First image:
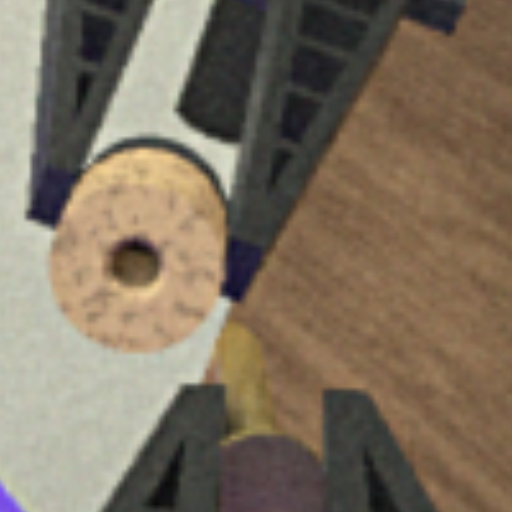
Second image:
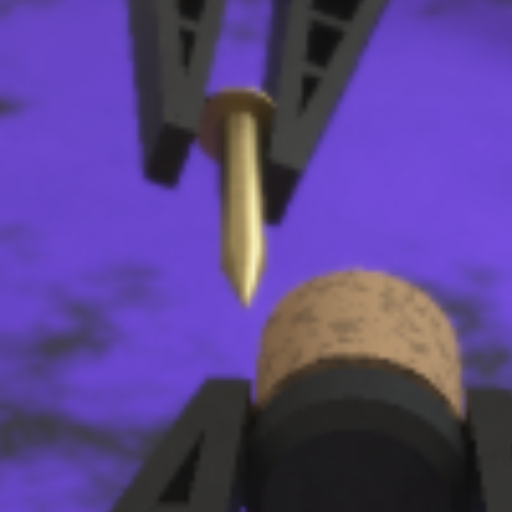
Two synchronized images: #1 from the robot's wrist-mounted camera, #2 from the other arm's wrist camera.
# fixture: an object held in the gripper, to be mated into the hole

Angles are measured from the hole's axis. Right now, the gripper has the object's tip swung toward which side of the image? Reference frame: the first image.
Left

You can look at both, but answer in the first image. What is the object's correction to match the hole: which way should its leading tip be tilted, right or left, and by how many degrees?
Right, 6 degrees

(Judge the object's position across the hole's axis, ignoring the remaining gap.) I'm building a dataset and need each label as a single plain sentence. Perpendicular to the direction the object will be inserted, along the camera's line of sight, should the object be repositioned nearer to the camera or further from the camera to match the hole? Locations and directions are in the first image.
It should be repositioned nearer to the camera.

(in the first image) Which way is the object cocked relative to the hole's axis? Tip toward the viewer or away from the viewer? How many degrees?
away, 1°
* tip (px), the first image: [231, 323]
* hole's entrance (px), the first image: [134, 268]
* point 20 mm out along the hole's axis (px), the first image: [118, 331]
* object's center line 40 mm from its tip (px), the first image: [261, 486]
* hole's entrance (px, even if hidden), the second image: [357, 358]
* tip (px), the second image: [245, 306]
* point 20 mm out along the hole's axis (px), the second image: [358, 259]
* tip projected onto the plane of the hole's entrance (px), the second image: [240, 346]
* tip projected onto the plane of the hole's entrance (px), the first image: [233, 299]
